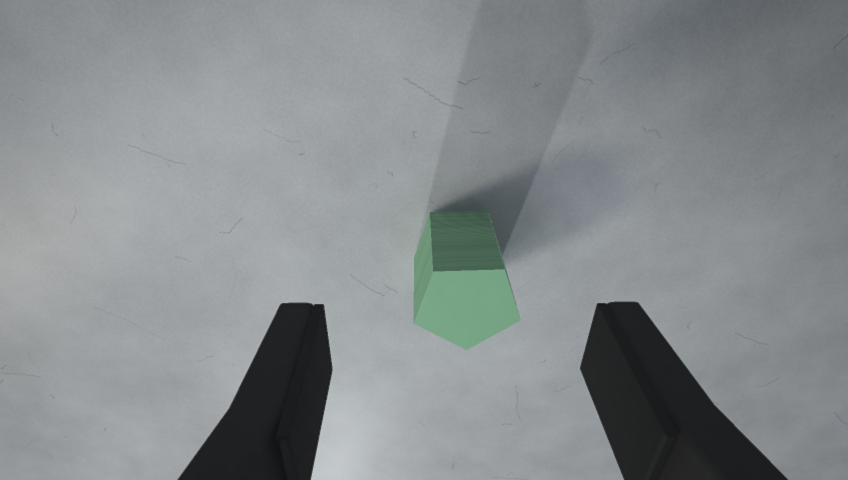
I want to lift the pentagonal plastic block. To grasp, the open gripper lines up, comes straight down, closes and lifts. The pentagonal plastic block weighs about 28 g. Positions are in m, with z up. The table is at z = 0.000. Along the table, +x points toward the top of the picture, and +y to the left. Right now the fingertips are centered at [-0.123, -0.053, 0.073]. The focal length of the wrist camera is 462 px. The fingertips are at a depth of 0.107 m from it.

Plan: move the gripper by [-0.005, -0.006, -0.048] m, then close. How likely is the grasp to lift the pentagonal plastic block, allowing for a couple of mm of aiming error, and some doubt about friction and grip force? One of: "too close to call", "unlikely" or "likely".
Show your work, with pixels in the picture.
Open fingertips: [372, 245] and [555, 245]
Their height above the table: 0.025 m
Way in: clear.
The fingers overlap it by 0.013 m from their tips.
Width at the pads: 0.026 m
Once gripped, the pads press on it about 20° from head-on.
Weight: about 28 g
Center of mass: [462, 273], 0.012 m horizontally from the middle of where it's gripped
The pads can hold that.
Answer: likely
